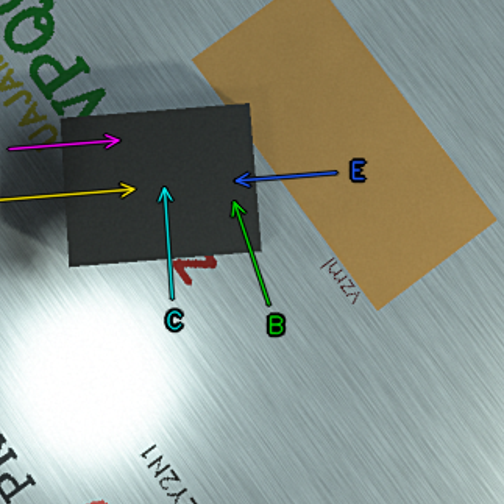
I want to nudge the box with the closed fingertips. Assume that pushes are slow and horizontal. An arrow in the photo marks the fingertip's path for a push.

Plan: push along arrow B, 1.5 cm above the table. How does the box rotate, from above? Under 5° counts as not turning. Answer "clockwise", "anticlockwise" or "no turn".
anticlockwise
